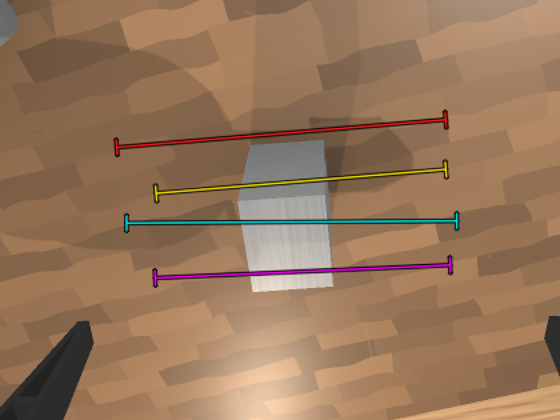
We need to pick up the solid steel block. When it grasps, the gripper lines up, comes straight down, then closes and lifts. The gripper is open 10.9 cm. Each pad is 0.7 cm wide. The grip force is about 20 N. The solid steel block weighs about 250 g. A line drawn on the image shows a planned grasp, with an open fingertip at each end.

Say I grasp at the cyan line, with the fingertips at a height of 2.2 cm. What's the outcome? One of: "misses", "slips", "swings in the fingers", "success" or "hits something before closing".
success
